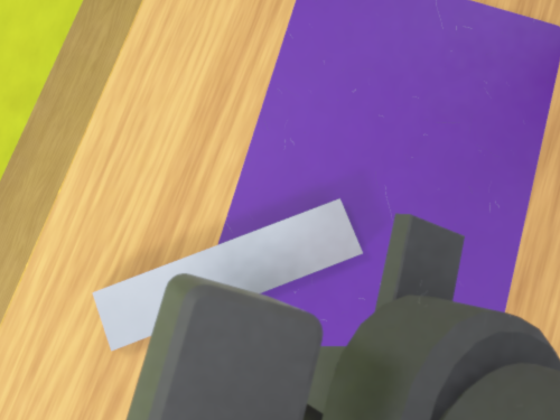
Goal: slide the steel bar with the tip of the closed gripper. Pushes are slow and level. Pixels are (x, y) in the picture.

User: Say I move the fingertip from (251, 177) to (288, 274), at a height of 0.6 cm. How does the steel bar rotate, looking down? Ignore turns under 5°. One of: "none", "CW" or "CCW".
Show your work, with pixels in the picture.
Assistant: In the picture, it goes mostly down.
The center of mass is at (228, 272).
The push's line passes right of the center of mass.
Pushing down, right of the center of mass, turns it clockwise.
Answer: CW
